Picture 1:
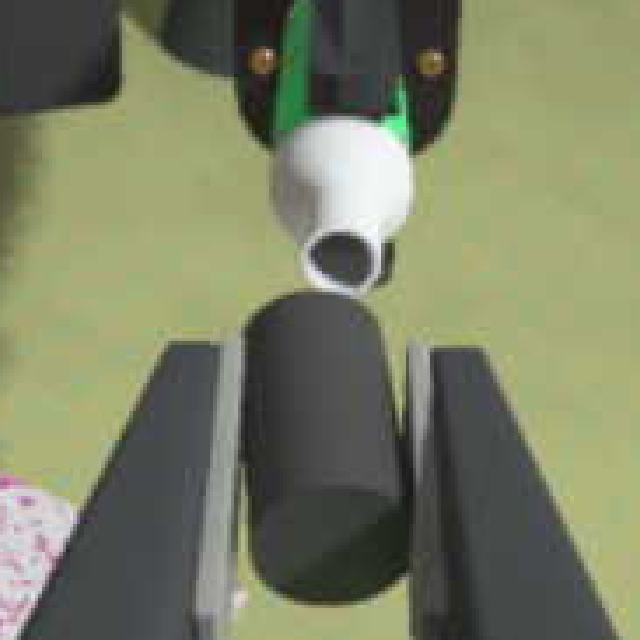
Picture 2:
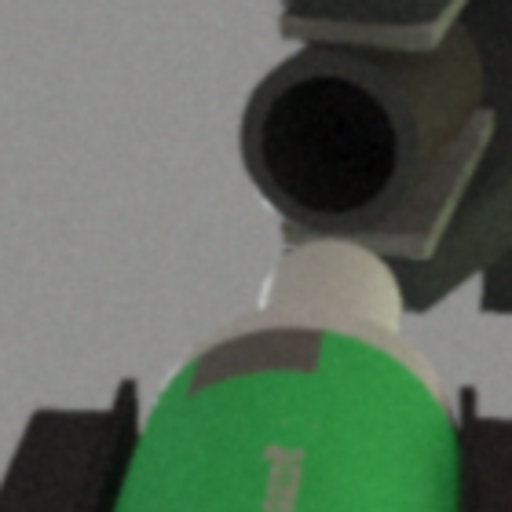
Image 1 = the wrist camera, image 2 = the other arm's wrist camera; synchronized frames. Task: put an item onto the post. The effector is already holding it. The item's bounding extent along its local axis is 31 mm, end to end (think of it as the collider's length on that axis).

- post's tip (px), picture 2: [331, 303]
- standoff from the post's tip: 27 mm
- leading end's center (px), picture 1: [311, 347]
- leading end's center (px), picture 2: [328, 145]
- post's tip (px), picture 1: [340, 262]
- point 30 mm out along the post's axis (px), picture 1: [340, 380]
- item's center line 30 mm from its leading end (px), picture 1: [334, 544]
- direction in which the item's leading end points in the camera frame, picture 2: [-0.20, 0.35, -0.91]
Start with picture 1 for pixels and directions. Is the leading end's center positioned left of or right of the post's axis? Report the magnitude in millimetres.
left, 3 mm
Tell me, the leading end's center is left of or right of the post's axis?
left
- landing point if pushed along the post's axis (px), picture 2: [301, 262]
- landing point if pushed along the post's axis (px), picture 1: [314, 246]
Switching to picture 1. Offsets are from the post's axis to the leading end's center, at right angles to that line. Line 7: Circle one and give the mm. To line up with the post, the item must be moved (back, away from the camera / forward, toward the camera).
Back, away from the camera, 2 mm
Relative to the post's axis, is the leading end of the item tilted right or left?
left
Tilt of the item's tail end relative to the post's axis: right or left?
right
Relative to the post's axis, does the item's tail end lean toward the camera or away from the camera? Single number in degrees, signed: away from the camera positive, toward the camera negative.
10
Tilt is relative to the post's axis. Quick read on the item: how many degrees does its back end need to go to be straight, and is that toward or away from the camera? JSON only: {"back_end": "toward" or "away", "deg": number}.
{"back_end": "toward", "deg": 10}
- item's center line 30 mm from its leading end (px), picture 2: [401, 77]
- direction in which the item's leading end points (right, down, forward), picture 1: [-0.07, -0.63, 0.77]
